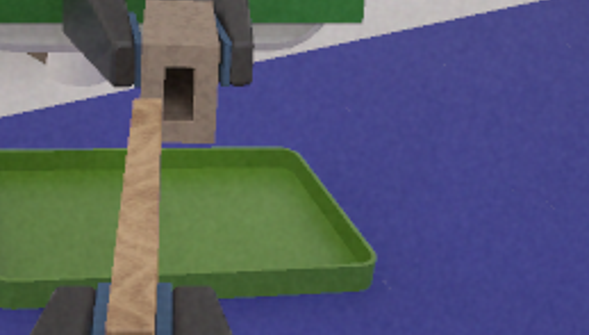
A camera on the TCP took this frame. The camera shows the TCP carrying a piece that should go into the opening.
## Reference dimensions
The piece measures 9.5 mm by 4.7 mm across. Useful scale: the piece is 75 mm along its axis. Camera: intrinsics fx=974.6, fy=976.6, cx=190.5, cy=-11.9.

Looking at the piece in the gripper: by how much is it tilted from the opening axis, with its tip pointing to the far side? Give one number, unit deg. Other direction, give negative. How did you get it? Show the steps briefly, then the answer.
If it were straight, the piece would be seen about 22° from end-on
It's seen about 18° from end-on
Its back end leans 22 - 18 = 4° to the near side, so its tip points to the far side
=> 4
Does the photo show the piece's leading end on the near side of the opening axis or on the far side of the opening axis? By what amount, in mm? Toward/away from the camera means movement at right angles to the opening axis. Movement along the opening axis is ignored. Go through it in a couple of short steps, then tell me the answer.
Tip at (147, 125), opening at (178, 94)
Gap along the axis ≈ 10.7 mm
Pushed straight in, it lands at (148, 103)
Its miss has a component of 8.9 px to the far side
Scale that way ≈ 5.18 px/mm
Offset = 8.9 / 5.18 = 1.7 mm
=> 1.7 mm to the far side
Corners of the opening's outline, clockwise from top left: (164, 67), (195, 68), (192, 121), (162, 120)
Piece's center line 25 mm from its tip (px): (143, 180)
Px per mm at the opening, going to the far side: 5.2
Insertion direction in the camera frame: [-0.02, -0.25, 0.97]
